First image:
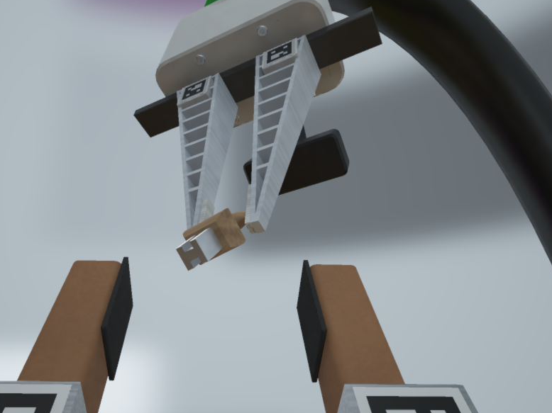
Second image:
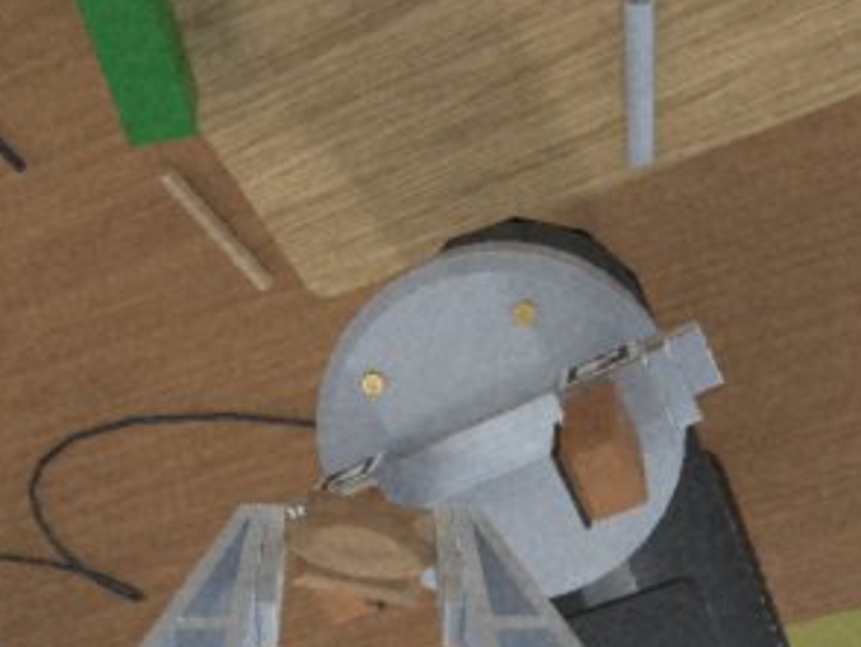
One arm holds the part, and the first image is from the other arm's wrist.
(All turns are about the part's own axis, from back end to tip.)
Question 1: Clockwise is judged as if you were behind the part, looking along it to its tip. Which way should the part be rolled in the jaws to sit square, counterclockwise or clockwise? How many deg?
11° counterclockwise
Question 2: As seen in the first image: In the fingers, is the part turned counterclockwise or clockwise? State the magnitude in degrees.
11° counterclockwise
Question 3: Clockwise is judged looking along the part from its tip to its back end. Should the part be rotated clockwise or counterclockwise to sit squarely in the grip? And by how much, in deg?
11° clockwise
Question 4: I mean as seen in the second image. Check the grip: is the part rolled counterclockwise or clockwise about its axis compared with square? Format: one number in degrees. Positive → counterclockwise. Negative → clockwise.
-11
